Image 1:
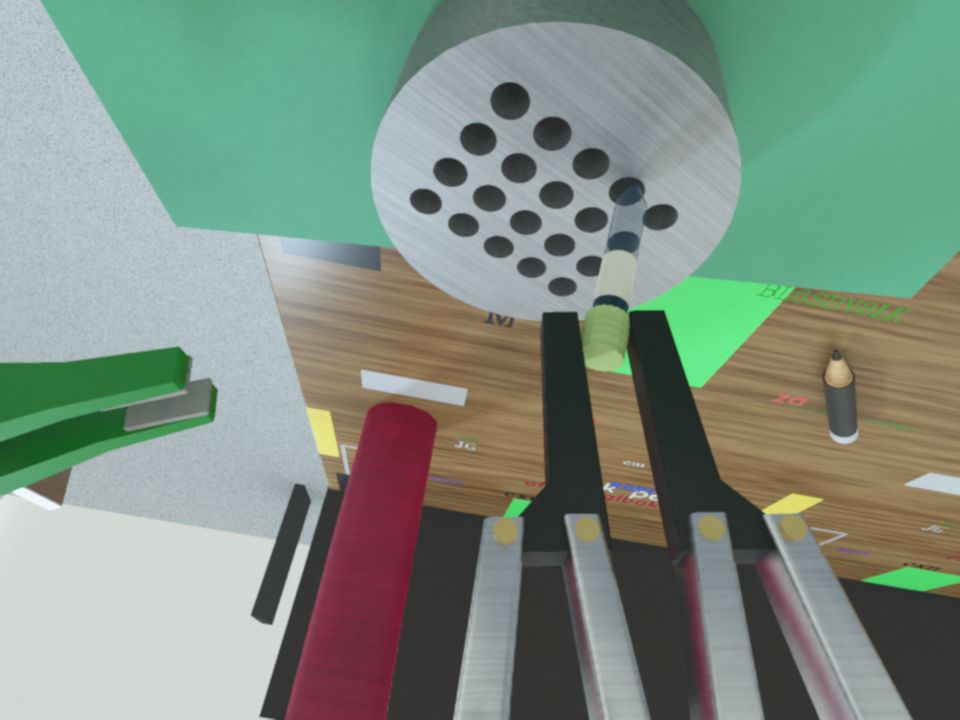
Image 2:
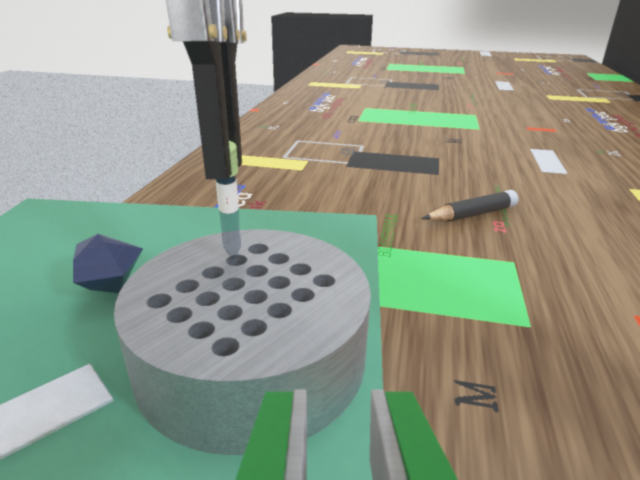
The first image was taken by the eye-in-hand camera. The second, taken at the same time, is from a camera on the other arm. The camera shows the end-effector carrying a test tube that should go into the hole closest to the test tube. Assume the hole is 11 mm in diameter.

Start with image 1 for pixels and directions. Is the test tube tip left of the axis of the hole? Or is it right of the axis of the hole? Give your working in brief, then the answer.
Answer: Tip at (634, 187), hole at (626, 191)
Gap along the axis ≈ 0.3 mm
Pushed straight in, it lands at (634, 186)
Its miss has a component of 8.1 px right
Scale that way ≈ 3.4 px/mm
Offset = 8.1 / 3.4 = 2.4 mm
Final answer: right
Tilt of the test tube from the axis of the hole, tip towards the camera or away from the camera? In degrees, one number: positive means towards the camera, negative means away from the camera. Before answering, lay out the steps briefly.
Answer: Tip at (634, 187)
50 mm back along its center line: (608, 315)
If it were straight, that would be at (640, 314)
The difference has a component of 0.7 px away from the camera
At about 2.46 px/mm, that's 0.7 / 2.46 = 0.3 mm
Its back end leans asin(0.3 / 50) = 0° that way
Final answer: 0
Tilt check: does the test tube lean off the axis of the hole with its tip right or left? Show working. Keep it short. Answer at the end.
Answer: Tip at (634, 187)
50 mm back along its center line: (608, 315)
If it were straight, that would be at (640, 314)
The difference has a component of 31.9 px left
At about 4.05 px/mm, that's 31.9 / 4.05 = 7.9 mm
Its back end leans asin(7.9 / 50) = 9° that way, so its tip points right
Final answer: right
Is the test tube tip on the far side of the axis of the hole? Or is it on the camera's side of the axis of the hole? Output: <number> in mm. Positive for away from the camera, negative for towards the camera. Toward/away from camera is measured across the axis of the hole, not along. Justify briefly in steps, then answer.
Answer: Image 1: tip at (634, 187), hole at (626, 191)
Image 2: tip at (233, 257), hole at (236, 260)
Let g be the gap along the axis, d the offset away from image 1's camera, and s the offset to the right in image 1
s ≈ 2.4 mm
In image 1 it looks -1.1 mm out along the axis: 0.63 g + 0.78 d - 0.01 s = -1.1
In image 2 it looks 1.5 mm out along the axis: 0.85 g - 0.02 d + 0.52 s = 1.5
Solving: g = 0.3 mm, d = -1.6 mm
Final answer: -1.6
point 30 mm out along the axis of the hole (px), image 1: (629, 262)
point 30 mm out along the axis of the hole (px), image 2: (231, 207)
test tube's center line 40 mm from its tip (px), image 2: (227, 192)
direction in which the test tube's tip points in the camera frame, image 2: [-0.04, 0.78, 0.62]
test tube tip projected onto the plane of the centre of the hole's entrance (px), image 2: (233, 258)
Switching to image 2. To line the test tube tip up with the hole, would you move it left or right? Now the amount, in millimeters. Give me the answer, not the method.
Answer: right, 1.6 mm
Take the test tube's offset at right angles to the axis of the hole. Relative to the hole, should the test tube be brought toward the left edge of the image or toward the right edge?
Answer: It should be brought toward the right edge.
